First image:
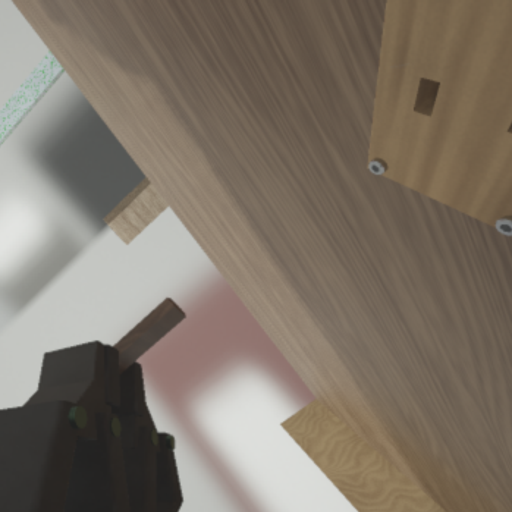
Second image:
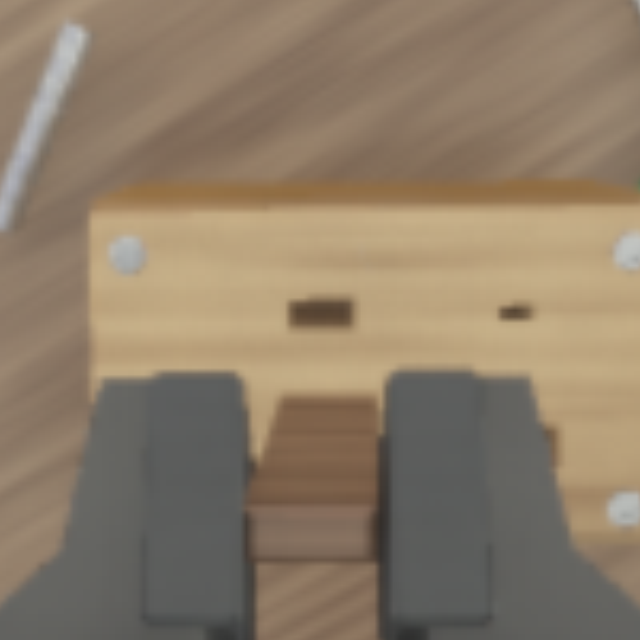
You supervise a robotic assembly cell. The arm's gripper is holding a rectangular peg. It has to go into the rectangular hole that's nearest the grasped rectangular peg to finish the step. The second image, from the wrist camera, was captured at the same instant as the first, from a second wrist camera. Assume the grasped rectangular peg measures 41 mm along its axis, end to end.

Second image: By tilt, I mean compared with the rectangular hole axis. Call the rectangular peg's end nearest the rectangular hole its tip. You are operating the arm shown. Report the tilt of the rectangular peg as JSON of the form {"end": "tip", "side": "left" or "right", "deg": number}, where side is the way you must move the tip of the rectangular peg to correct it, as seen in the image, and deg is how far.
{"end": "tip", "side": "left", "deg": 2}

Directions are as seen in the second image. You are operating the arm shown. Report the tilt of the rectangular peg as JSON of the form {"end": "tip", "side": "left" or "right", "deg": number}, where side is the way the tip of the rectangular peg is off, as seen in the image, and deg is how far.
{"end": "tip", "side": "right", "deg": 2}
